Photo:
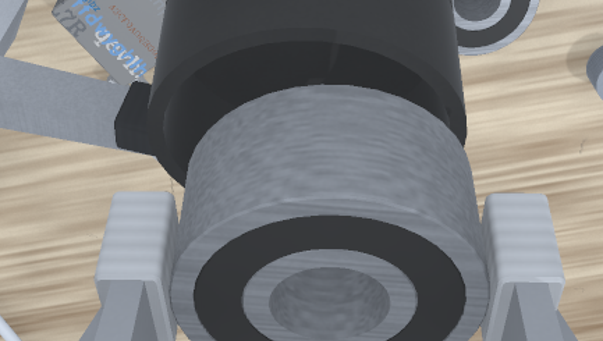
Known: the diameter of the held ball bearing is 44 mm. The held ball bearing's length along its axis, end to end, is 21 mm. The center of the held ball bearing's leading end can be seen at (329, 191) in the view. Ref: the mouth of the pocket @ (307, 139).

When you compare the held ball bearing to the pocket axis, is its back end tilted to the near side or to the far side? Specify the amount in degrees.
Near side, 8°

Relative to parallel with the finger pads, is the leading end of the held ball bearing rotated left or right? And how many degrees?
0°

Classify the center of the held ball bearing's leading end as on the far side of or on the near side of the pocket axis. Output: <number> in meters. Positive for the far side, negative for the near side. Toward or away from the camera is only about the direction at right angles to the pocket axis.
+0.0035

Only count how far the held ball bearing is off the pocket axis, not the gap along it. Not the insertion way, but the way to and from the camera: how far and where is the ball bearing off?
3.5 mm too far from the camera

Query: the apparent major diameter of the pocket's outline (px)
286 px

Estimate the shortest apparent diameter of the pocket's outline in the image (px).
175 px

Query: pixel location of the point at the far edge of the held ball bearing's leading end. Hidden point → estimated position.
(327, 279)

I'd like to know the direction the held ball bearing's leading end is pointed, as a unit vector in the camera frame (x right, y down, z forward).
[0.00, -0.66, 0.75]

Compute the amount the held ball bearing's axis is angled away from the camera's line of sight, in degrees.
48°

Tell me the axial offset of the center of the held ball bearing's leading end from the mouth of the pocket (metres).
0.0076 m

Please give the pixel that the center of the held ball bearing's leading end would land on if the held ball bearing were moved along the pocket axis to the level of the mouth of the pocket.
(329, 152)
